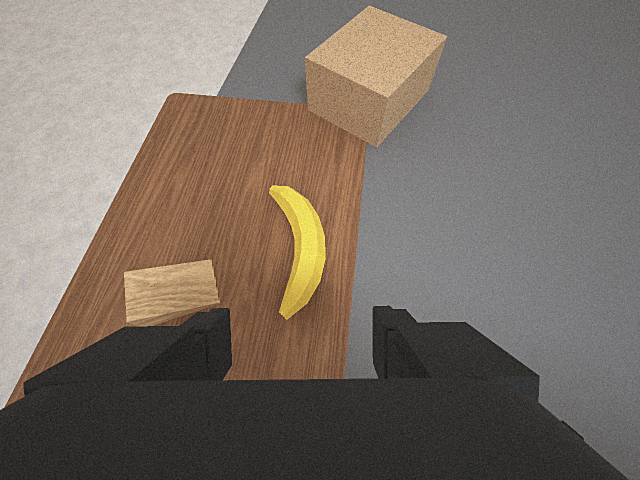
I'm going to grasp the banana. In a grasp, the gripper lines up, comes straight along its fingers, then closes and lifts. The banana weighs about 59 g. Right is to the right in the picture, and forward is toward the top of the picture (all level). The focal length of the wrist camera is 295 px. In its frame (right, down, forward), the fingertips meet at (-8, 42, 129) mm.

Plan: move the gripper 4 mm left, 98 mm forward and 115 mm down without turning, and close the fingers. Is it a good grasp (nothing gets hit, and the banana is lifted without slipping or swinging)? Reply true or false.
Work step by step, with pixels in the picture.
Open fingertips: (276, 244) and (342, 243)
Their height above the table: 16 mm
Way in: clear.
The fingers overlap it by 17 mm from their tips.
Width at the pads: 28 mm
Once gripped, the pads press on it head-on.
Weight: about 59 g
Center of mass: (301, 239)
The pads can hold that.
Answer: true

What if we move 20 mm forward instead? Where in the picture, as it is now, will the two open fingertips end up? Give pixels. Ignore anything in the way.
(236, 293) and (369, 291)

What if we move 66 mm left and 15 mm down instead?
(106, 341) and (232, 339)

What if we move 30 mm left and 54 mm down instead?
(207, 349) and (309, 347)

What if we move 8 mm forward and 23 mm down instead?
(245, 328) and (364, 326)
